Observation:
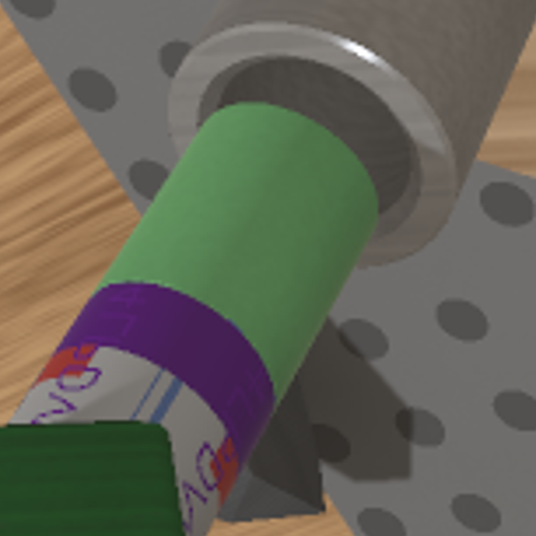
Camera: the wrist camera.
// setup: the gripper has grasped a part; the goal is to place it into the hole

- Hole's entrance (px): (307, 151)
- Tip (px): (288, 177)
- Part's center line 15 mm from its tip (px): (199, 324)
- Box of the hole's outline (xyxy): [211, 67, 406, 232]
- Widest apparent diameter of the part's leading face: 200 px
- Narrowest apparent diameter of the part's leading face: 127 px
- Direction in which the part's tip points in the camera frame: [0.46, -0.52, 0.72]
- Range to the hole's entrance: 18.2 cm
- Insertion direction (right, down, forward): [0.40, -0.48, 0.78]
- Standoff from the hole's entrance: 2 mm
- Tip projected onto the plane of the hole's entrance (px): (296, 161)
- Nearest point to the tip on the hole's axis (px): (299, 166)

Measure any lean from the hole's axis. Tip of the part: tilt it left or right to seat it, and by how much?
Left by 2.4°

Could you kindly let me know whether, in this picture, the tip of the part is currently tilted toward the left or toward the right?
The tip is tilted toward the right.

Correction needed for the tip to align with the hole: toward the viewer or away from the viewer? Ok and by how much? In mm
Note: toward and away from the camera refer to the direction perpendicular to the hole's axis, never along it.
1 mm toward

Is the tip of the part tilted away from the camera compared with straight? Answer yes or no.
no

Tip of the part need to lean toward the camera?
No
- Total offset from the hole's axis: 2 mm
